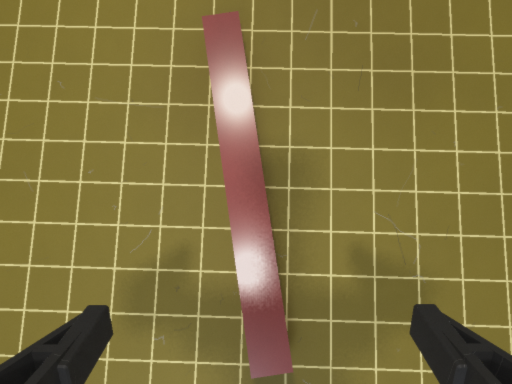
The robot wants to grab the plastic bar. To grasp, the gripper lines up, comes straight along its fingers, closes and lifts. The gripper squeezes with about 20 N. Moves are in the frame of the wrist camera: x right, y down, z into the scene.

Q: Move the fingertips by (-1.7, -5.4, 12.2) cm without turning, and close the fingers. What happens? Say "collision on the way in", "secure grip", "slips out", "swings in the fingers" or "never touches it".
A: secure grip
